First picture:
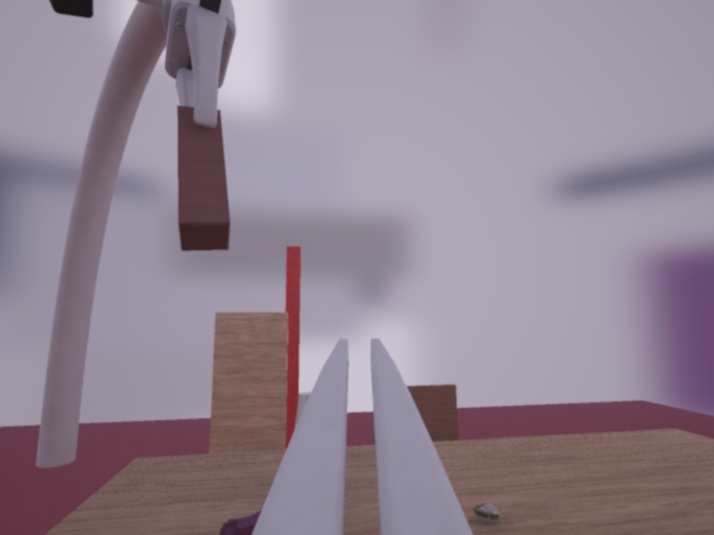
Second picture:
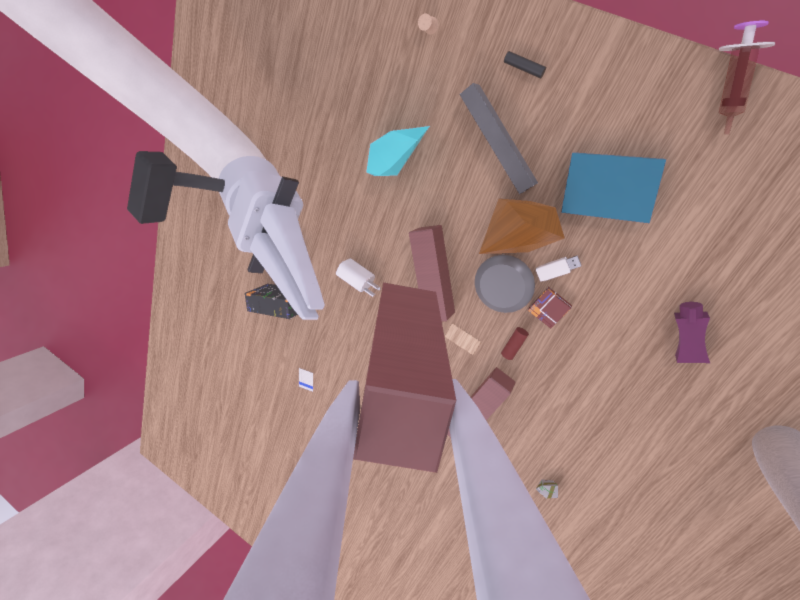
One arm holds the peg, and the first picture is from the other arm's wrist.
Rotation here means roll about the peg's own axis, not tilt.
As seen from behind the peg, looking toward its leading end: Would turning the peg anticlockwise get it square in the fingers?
Yes
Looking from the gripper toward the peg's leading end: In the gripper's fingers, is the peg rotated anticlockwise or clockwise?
Clockwise
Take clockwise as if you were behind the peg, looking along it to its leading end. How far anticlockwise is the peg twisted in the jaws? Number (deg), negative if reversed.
-11
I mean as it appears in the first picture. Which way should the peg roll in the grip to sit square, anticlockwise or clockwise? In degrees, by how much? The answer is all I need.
Clockwise, 11 deg
